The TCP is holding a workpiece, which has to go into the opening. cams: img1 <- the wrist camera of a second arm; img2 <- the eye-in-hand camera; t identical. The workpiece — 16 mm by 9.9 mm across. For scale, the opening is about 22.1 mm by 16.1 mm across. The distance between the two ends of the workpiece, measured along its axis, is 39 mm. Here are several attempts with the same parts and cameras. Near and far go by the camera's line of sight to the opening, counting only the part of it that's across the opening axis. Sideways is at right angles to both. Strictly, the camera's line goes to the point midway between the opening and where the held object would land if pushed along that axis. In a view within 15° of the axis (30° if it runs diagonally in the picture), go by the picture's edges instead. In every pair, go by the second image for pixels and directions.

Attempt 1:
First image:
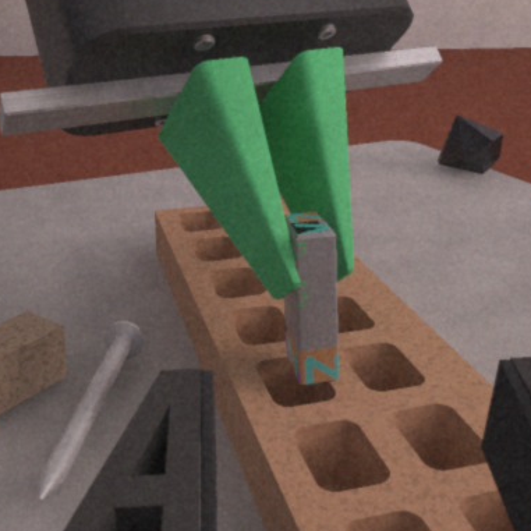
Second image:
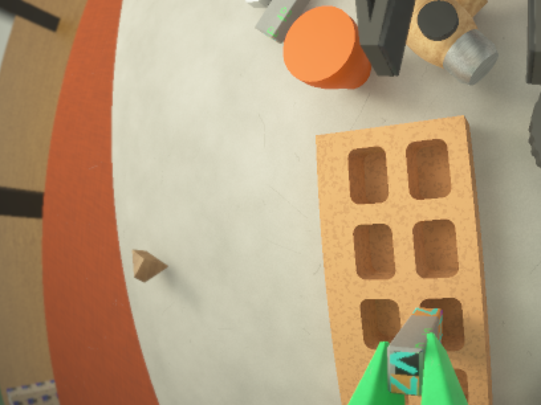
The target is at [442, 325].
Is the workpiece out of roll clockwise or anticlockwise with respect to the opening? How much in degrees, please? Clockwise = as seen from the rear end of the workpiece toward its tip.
5.3° clockwise
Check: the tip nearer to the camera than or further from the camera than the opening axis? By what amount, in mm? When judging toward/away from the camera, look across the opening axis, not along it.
2.1 mm further
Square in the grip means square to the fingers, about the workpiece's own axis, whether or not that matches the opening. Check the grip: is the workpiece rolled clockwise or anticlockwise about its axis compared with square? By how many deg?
17.2° clockwise
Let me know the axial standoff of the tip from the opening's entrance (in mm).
2.5

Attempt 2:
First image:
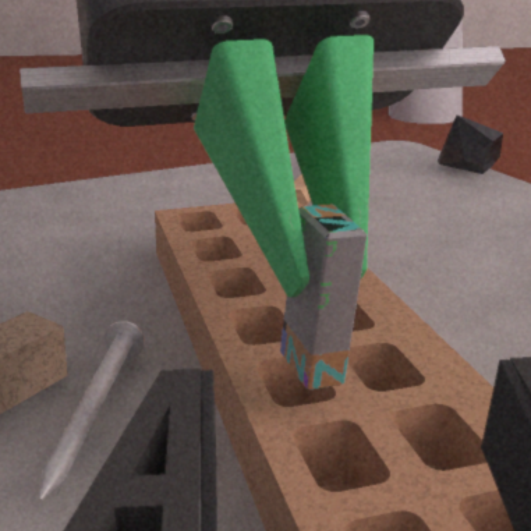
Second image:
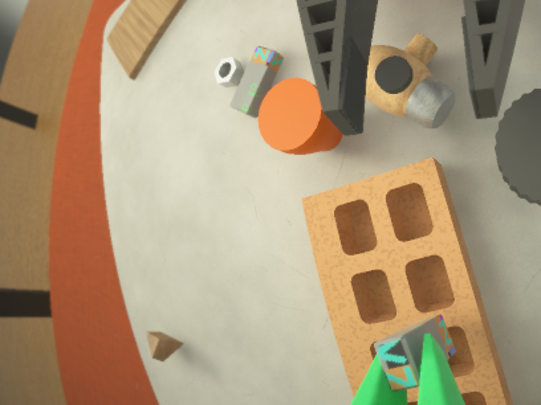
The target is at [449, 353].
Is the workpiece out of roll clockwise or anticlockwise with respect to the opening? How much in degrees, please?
5.7° anticlockwise
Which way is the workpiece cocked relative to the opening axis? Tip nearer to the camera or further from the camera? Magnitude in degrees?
0.4° further
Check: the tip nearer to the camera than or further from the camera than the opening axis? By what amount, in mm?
7.3 mm nearer
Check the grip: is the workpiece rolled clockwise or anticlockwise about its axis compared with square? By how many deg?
5.5° anticlockwise
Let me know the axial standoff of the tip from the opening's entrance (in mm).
8.8
